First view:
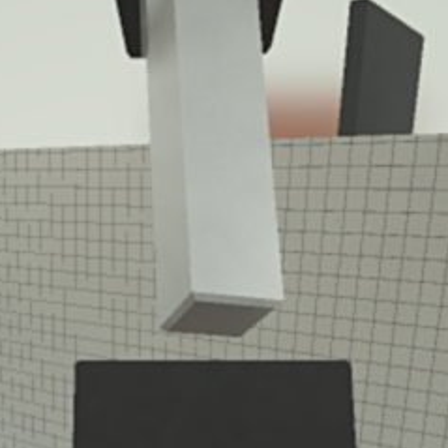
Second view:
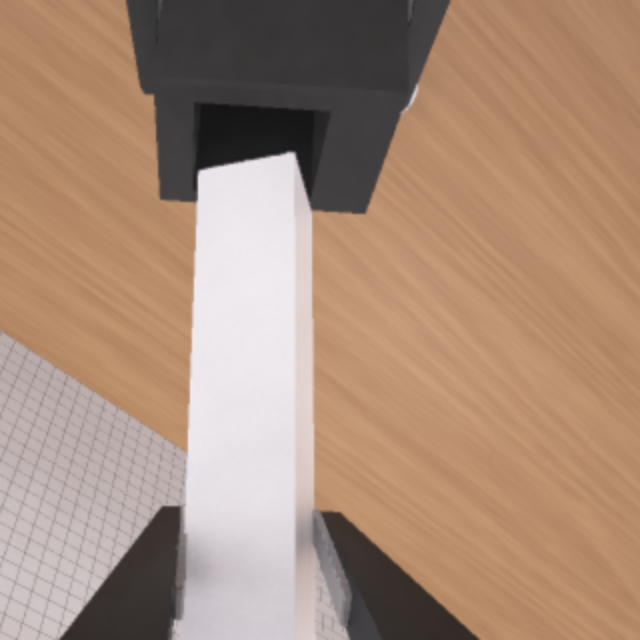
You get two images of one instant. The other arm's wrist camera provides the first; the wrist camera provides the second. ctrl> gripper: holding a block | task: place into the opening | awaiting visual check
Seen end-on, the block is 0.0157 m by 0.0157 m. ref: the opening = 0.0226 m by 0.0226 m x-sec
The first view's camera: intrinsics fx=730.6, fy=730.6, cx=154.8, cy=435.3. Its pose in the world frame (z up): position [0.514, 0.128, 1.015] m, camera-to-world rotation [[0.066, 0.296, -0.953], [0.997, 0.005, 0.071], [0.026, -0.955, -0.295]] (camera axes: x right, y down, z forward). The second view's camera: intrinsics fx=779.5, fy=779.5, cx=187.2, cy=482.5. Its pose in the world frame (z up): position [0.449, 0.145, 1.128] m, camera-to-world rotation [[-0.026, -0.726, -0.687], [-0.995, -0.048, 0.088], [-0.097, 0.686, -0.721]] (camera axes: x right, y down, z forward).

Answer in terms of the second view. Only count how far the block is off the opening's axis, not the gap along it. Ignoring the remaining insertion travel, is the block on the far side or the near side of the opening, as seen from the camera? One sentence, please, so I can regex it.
It is on the near side.
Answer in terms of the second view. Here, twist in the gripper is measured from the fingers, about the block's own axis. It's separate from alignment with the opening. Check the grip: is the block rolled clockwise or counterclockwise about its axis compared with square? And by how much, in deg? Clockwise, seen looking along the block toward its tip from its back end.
counterclockwise, 18 degrees
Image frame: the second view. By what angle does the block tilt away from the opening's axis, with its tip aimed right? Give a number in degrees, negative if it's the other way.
-3
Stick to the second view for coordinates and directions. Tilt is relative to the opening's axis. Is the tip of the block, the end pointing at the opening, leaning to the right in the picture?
No
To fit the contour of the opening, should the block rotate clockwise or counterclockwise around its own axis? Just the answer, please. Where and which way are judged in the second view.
clockwise
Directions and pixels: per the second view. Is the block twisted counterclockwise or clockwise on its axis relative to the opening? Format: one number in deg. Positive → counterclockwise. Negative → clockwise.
18
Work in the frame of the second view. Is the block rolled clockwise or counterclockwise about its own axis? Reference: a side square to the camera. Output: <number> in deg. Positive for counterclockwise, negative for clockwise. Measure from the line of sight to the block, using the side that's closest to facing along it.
14
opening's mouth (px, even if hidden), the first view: (220, 387)
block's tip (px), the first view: (219, 320)
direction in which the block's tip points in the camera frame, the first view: [0.04, 0.98, -0.22]
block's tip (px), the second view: (257, 187)
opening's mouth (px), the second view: (256, 154)
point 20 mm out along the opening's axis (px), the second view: (250, 252)
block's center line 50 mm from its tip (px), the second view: (253, 470)
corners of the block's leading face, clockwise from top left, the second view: (206, 168), (289, 152), (304, 205), (228, 218)
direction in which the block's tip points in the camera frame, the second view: [0.04, -0.96, 0.29]
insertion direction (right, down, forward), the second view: [0.08, -0.95, 0.29]
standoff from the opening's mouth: 10.3 mm
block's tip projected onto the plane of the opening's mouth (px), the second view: (260, 137)
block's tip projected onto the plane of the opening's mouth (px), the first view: (220, 380)
